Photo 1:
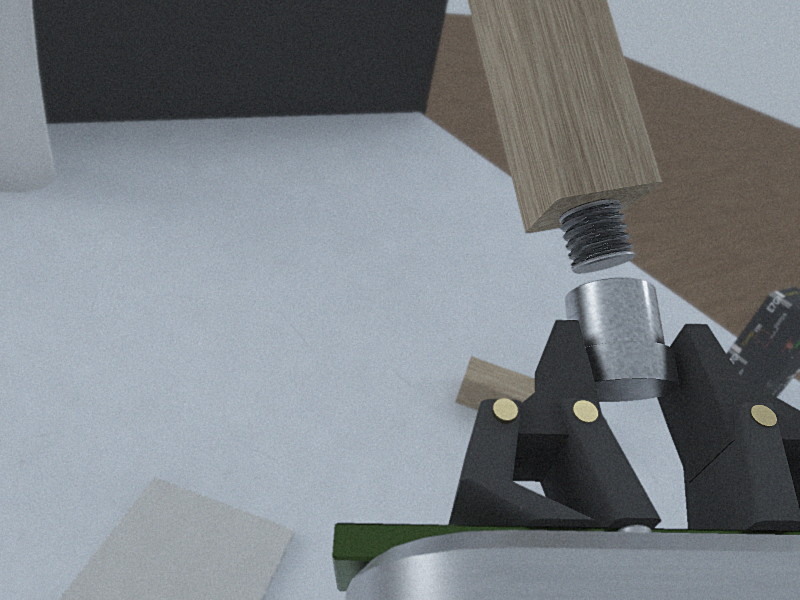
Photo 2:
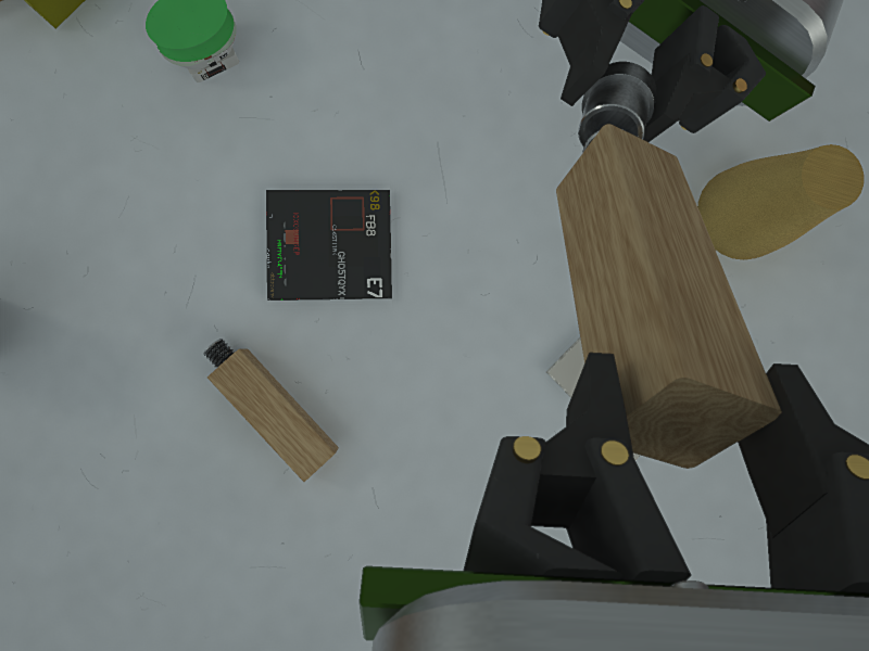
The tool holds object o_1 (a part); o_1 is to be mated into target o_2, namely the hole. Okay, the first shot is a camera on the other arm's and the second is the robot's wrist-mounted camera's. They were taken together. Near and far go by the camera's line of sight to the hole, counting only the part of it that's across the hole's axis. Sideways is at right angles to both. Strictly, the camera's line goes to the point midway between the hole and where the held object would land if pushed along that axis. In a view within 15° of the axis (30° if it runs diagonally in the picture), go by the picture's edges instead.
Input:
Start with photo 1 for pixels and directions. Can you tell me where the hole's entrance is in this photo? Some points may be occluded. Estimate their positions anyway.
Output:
(608, 294)
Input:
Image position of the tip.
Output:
(603, 265)
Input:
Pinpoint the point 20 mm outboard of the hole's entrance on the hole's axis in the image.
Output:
(599, 222)
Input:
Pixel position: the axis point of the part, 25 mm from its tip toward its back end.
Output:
(578, 172)
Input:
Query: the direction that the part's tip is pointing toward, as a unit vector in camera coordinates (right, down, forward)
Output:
[0.20, 0.96, -0.18]
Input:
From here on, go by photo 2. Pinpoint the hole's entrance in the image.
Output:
(610, 133)
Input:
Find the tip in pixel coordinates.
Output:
(607, 148)
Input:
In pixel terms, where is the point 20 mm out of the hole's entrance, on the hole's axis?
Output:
(600, 171)
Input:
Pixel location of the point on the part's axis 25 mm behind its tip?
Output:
(620, 196)
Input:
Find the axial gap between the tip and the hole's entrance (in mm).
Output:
7.9 mm
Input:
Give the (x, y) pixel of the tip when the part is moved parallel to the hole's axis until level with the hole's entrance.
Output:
(611, 134)
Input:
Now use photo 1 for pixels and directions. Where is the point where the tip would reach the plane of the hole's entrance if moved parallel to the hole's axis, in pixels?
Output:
(607, 294)
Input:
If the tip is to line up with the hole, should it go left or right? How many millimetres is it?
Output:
Right, 0.3 mm
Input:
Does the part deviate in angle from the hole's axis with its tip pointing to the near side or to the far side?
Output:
Far side
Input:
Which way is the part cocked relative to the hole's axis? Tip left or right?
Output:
Right
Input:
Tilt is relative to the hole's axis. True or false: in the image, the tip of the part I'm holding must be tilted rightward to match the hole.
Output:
False
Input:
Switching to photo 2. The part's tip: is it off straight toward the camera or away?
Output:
Away, by 4°.
